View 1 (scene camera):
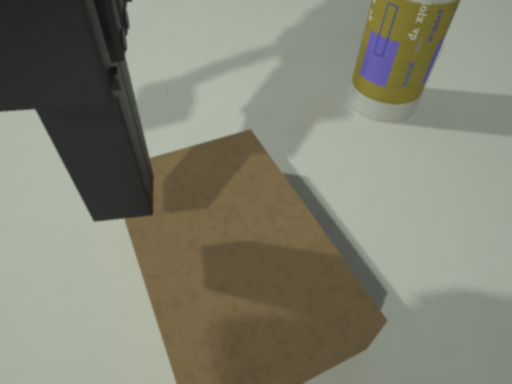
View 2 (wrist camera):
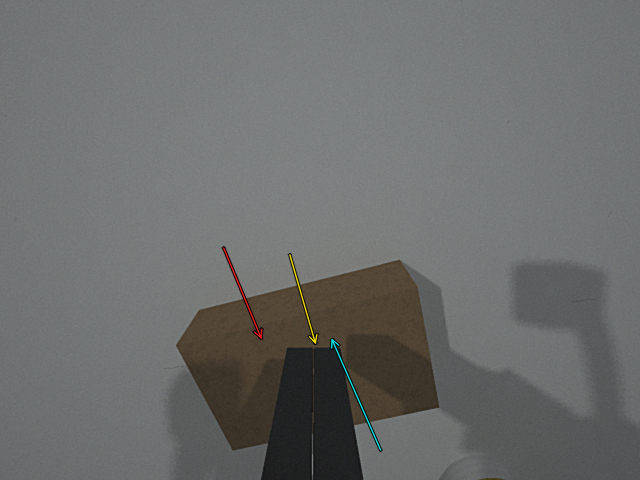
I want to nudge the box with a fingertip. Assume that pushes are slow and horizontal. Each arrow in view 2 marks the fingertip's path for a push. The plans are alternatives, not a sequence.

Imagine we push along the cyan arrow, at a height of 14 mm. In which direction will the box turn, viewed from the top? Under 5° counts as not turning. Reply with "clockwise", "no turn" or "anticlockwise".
anticlockwise

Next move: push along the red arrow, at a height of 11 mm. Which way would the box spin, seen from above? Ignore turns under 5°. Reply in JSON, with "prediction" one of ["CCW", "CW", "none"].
{"prediction": "CCW"}
